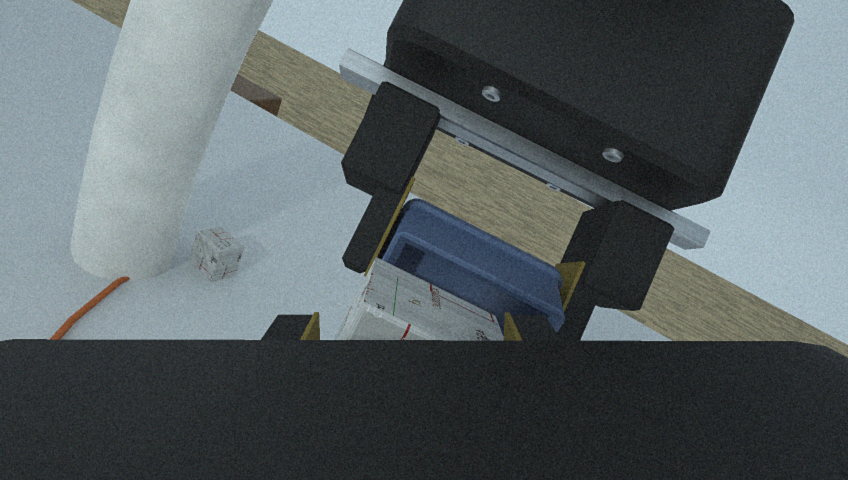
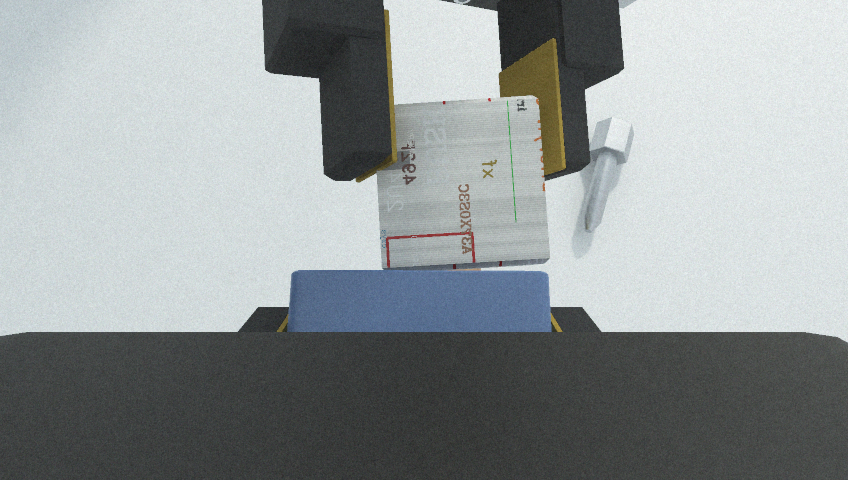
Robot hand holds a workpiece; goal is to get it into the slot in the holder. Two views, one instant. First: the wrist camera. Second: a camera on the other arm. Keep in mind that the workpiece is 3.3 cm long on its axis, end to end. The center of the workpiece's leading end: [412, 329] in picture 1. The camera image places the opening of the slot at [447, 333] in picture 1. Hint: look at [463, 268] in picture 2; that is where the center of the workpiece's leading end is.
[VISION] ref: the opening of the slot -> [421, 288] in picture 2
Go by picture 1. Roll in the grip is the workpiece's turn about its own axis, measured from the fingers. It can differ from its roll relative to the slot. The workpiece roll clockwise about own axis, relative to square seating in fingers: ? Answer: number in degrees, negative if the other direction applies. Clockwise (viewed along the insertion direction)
27
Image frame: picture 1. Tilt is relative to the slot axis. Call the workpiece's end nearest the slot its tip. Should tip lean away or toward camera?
toward
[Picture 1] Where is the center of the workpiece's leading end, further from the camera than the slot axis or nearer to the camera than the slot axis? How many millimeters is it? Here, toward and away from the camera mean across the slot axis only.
Nearer, 1.7 mm
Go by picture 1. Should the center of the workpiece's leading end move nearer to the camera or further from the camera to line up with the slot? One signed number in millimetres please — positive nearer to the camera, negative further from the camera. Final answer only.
-1.7
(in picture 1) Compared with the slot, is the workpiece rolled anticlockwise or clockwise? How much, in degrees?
Clockwise, 1°
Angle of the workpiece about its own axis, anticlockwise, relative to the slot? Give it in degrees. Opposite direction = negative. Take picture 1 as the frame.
-1
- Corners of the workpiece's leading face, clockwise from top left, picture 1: [378, 261], [489, 315], [444, 392], [336, 341]
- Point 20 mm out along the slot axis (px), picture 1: [439, 381]
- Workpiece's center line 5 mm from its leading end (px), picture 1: [412, 337]
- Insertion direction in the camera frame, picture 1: [0.13, -0.36, 0.92]
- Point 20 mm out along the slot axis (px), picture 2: [421, 199]
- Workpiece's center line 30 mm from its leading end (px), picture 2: [454, 132]
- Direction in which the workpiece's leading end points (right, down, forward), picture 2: [0.06, 1.00, -0.07]
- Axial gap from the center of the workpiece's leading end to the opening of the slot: 4.4 mm
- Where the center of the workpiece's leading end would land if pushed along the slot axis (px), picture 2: [463, 289]
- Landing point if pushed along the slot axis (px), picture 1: [415, 320]
